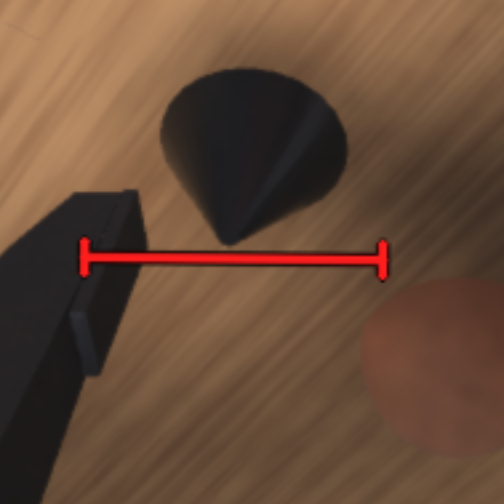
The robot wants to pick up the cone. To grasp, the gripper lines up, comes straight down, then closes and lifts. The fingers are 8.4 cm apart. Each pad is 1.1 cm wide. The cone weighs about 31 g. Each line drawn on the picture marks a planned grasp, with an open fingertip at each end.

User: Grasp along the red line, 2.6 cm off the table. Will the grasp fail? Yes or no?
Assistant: Yes
